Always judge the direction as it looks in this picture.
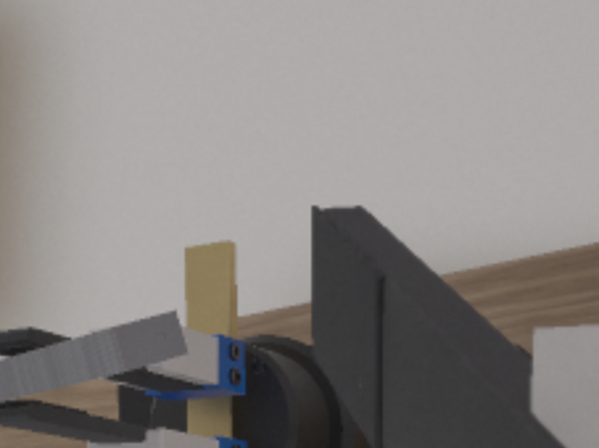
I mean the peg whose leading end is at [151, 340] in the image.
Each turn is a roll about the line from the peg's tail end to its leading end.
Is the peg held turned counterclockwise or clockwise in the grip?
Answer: Counterclockwise
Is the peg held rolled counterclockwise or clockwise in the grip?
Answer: Counterclockwise
